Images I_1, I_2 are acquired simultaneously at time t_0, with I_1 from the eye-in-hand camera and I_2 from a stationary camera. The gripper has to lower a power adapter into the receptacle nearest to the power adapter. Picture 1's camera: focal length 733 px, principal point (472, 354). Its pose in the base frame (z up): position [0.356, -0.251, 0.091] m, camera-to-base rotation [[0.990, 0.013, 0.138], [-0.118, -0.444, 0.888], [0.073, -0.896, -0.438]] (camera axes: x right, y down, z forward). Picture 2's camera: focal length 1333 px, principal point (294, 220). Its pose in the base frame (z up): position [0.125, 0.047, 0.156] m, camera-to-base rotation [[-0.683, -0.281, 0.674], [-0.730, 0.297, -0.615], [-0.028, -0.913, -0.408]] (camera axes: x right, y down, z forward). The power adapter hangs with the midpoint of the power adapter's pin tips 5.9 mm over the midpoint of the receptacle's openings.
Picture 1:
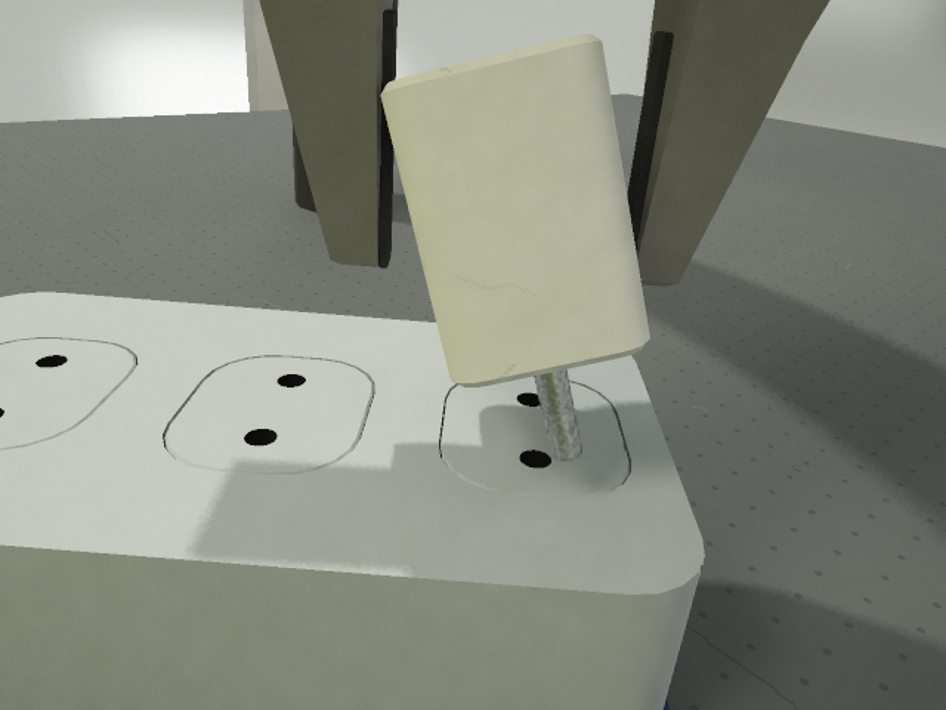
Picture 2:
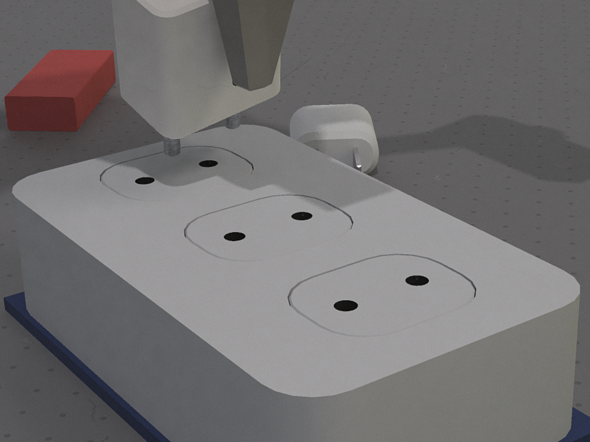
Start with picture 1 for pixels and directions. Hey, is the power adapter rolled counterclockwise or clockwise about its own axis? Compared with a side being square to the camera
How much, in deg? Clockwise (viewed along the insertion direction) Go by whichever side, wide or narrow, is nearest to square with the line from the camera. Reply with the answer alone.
2 degrees counterclockwise
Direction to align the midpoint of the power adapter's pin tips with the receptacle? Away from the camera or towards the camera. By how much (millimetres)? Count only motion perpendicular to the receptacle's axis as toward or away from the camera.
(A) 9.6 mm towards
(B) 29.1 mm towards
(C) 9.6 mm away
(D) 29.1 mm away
C
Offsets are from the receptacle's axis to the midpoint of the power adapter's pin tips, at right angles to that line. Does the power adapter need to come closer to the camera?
No.
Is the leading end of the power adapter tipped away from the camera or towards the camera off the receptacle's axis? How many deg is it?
7 degrees towards
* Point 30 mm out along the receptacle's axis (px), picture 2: (169, 61)
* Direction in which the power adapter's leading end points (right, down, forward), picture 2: [-0.01, 0.73, 0.69]
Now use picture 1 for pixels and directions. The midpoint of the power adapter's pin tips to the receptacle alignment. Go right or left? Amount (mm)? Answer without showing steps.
4.5 mm left
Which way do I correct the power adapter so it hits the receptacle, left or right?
left
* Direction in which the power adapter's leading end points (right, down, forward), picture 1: [0.22, 0.94, 0.28]
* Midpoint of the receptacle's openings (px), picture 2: (177, 172)
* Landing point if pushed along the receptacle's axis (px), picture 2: (204, 159)
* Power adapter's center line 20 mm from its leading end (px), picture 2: (200, 78)
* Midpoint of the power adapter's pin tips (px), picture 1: (560, 430)
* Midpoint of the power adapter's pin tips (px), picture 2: (202, 138)
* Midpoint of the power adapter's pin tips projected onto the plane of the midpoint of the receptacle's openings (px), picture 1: (555, 462)
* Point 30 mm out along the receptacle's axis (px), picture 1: (554, 257)
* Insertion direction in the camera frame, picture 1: [-0.07, 0.90, 0.44]
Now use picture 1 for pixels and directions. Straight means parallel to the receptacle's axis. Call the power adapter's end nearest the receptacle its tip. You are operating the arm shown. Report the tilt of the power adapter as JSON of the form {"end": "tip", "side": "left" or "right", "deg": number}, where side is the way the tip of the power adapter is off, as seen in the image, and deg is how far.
{"end": "tip", "side": "right", "deg": 18}
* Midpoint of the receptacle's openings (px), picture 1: (532, 427)
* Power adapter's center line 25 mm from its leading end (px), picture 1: (528, 272)
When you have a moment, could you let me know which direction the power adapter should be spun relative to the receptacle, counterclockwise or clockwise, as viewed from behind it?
Clockwise
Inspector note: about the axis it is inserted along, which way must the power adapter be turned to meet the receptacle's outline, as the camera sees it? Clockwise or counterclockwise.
clockwise
